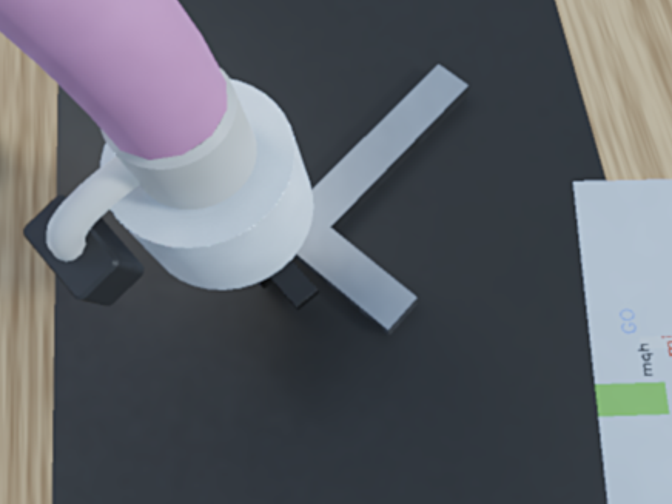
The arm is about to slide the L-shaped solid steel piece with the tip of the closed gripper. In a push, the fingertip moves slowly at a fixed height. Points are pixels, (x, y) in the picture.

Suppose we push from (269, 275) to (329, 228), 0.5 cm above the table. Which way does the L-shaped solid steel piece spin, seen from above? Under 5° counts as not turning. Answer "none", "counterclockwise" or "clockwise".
none
